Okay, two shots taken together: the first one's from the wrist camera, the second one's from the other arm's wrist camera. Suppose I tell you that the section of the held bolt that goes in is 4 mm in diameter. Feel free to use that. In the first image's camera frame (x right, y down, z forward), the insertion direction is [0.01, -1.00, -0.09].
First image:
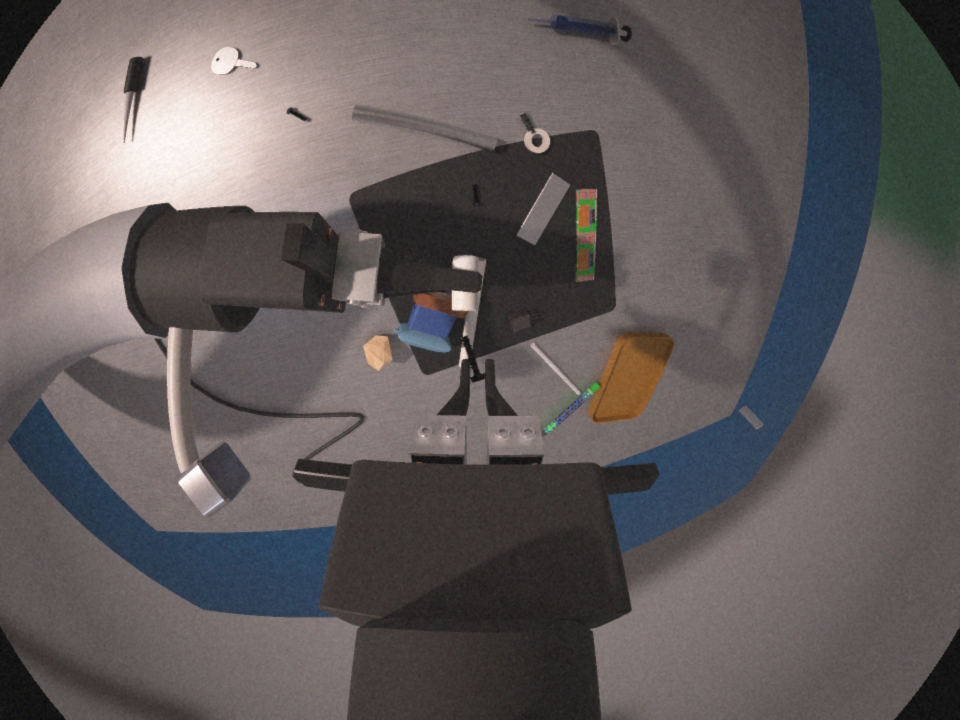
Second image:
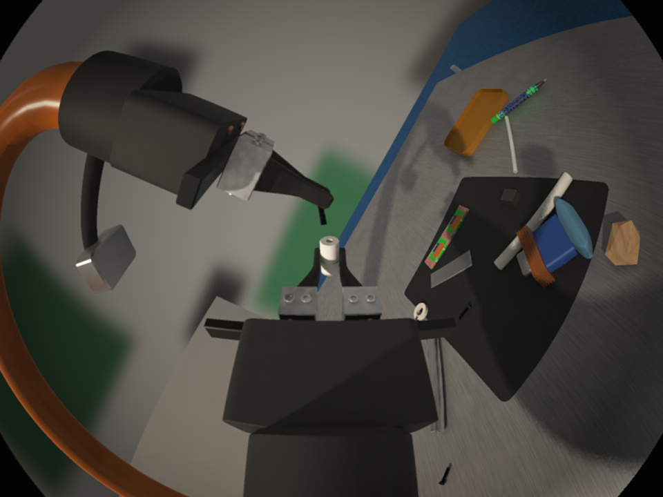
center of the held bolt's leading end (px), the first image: (464, 336)
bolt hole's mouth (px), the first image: (465, 310)
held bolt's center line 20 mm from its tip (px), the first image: (479, 379)
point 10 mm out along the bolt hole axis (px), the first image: (464, 332)
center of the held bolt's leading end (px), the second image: (324, 224)
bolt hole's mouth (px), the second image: (329, 240)
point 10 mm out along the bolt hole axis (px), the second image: (329, 226)
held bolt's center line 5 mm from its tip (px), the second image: (322, 216)
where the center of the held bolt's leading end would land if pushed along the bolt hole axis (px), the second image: (324, 241)
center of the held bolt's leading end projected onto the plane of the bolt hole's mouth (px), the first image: (464, 310)

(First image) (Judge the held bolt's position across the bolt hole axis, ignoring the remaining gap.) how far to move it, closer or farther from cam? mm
farther, 3.0 mm

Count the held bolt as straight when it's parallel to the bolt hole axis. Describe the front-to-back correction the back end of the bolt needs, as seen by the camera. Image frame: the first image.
Leaning away from the camera

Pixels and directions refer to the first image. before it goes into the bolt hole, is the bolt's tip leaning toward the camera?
no

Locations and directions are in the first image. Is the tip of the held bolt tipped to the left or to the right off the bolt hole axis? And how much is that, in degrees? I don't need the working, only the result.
left, 19°
